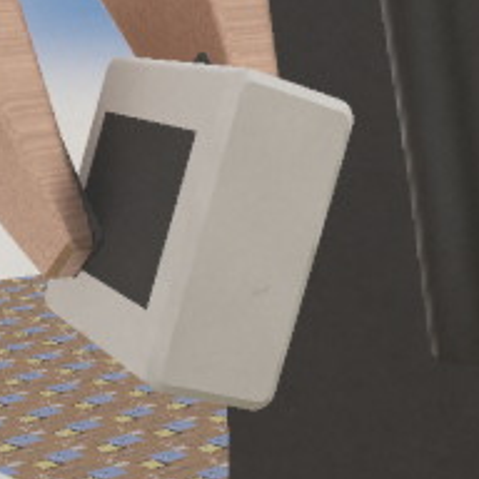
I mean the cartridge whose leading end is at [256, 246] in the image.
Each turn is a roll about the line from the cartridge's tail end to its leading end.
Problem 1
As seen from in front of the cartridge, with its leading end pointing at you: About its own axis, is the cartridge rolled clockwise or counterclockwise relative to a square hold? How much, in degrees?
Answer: clockwise, 23°
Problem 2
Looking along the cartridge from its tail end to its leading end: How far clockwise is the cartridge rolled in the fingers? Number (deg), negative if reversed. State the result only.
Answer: -23
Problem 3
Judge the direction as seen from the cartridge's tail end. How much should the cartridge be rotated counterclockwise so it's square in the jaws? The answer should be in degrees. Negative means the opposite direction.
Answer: -23
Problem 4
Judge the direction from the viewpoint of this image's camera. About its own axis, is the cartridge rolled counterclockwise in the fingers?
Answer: no
